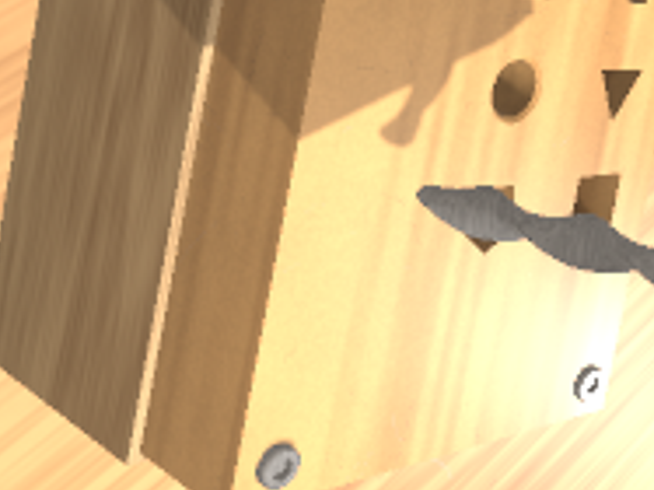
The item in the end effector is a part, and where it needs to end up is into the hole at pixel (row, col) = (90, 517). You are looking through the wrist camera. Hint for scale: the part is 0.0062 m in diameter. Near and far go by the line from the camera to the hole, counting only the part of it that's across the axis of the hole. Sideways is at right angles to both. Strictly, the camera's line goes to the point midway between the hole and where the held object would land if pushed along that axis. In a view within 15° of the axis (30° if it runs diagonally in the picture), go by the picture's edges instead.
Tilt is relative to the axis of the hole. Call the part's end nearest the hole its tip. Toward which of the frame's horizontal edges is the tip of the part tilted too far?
Toward the bottom edge

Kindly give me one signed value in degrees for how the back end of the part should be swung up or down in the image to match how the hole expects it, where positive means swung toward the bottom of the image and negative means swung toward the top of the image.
+6°

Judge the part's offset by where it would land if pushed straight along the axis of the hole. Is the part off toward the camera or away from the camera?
toward the camera

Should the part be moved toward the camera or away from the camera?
away from the camera

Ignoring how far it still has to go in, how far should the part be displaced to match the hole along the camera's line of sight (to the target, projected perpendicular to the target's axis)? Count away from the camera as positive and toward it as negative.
+17.0 mm

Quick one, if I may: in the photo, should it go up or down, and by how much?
Up, 16.2 mm
